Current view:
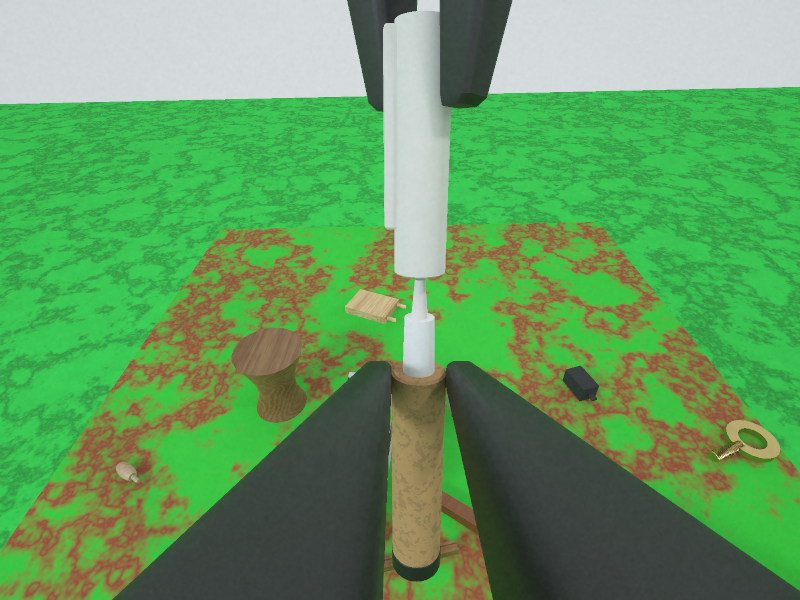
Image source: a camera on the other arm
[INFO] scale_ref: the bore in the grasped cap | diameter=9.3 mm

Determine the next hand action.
It's lined up and straight, so push it straight on.
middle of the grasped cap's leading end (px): (419, 272)
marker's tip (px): (420, 279)
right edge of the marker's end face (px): (425, 279)
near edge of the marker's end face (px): (420, 280)
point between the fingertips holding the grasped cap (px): (424, 108)
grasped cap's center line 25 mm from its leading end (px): (421, 162)
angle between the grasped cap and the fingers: 0°
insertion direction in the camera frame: [0.00, 0.95, 0.31]
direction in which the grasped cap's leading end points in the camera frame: [0.00, 0.95, 0.31]
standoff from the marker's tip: 1.8 mm
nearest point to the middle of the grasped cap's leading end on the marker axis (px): (420, 272)
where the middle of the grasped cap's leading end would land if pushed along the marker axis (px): (419, 279)
